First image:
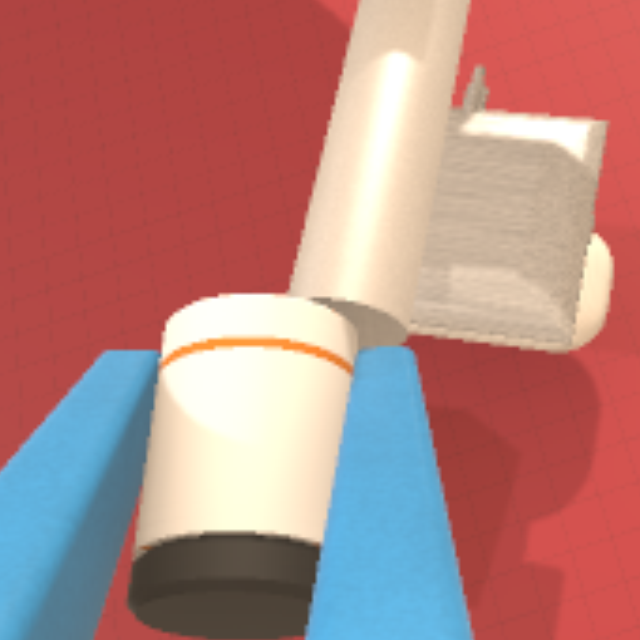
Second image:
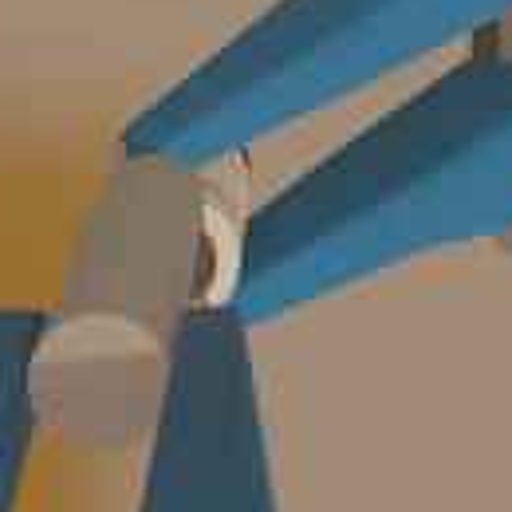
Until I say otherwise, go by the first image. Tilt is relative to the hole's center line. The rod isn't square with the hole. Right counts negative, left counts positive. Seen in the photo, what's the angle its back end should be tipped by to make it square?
8.5°

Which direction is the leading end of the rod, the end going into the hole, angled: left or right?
left

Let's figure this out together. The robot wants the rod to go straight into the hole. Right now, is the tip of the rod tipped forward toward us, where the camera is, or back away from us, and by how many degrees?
Back away from us, 2.8 degrees.

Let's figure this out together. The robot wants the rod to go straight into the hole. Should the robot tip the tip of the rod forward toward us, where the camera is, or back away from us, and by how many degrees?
Forward toward us, 2.8 degrees.

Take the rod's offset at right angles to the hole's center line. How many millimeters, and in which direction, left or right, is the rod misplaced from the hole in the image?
8.6 mm, right

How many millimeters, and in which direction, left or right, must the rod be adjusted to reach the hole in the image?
8.6 mm, left
